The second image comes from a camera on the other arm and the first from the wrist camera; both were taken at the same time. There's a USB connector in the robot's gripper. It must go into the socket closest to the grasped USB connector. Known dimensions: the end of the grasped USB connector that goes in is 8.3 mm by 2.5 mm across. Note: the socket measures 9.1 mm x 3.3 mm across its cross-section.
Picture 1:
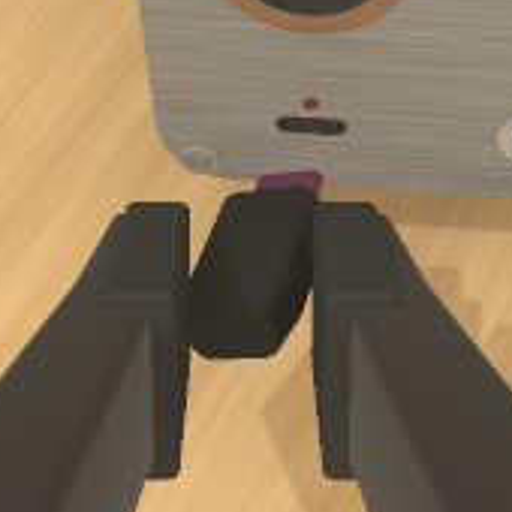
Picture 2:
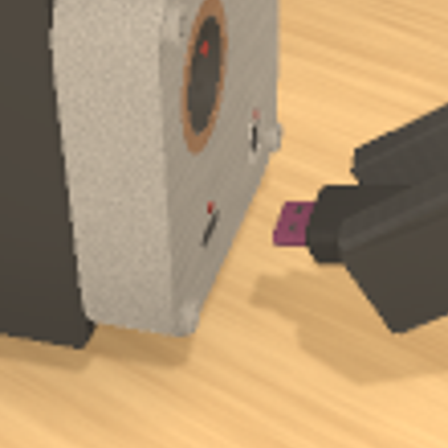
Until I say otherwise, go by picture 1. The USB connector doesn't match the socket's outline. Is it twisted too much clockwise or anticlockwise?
anticlockwise
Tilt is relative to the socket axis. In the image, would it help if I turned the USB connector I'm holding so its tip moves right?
No
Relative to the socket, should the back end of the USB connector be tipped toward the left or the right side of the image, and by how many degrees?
Toward the right side, 9 degrees
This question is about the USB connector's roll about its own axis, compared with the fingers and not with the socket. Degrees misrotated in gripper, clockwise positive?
-17°
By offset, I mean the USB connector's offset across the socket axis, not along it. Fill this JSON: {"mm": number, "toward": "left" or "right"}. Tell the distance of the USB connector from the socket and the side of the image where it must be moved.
{"mm": 1.7, "toward": "right"}
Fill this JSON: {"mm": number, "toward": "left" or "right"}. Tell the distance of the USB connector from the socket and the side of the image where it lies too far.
{"mm": 1.7, "toward": "left"}
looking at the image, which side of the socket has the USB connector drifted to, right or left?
left
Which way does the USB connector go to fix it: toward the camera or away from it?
Away from the camera, 4.2 mm.
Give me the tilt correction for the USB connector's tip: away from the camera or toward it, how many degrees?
Toward the camera, 14°
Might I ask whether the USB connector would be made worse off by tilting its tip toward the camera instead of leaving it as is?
No
